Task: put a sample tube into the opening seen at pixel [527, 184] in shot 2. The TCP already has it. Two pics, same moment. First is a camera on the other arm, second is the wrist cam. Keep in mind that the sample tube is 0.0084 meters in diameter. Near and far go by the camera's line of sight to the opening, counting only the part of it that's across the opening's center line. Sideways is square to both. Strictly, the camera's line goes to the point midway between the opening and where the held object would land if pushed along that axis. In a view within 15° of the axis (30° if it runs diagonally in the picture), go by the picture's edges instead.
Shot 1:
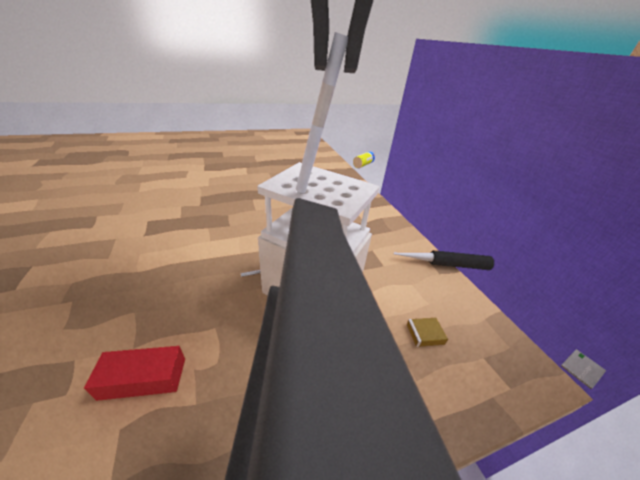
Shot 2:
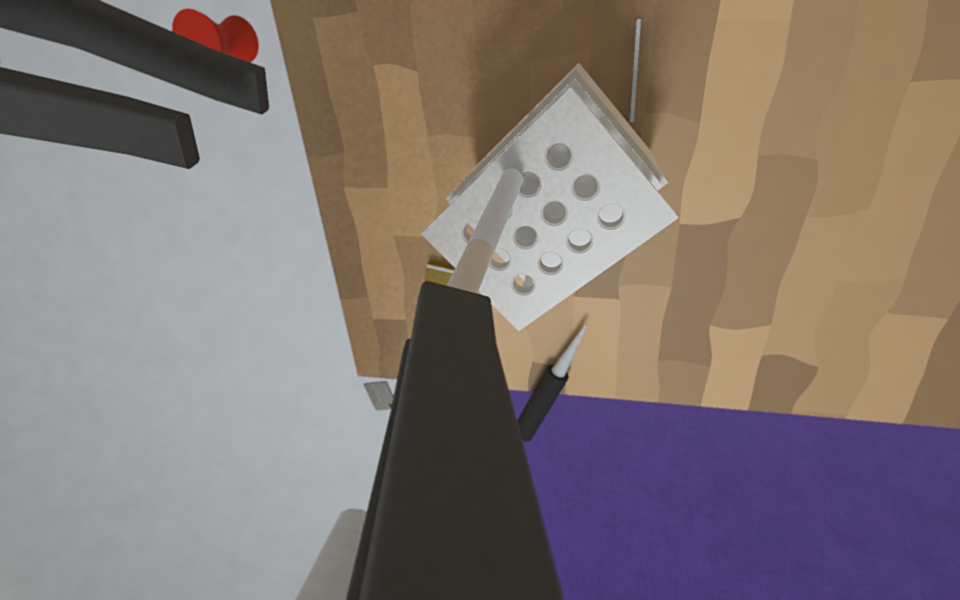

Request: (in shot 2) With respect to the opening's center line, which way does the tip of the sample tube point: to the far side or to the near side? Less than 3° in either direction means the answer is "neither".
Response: Near side
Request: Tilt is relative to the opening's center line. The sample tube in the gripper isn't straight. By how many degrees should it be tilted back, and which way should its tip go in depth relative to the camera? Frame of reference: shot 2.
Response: 12°, tip away from the camera
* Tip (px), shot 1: [300, 190]
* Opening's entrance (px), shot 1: [302, 190]
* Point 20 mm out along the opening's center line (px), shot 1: [303, 167]
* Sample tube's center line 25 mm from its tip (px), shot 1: [308, 160]
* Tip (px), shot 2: [512, 177]
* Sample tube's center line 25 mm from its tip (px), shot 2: [498, 210]
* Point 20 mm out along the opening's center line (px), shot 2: [521, 199]
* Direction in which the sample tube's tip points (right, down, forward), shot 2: [0.25, -0.63, 0.73]
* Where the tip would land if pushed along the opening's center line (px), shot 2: [513, 175]
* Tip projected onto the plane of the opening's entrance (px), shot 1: [300, 194]
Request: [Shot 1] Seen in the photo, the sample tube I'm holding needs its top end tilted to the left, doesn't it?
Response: Yes
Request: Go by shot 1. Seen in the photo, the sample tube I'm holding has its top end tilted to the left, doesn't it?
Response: No
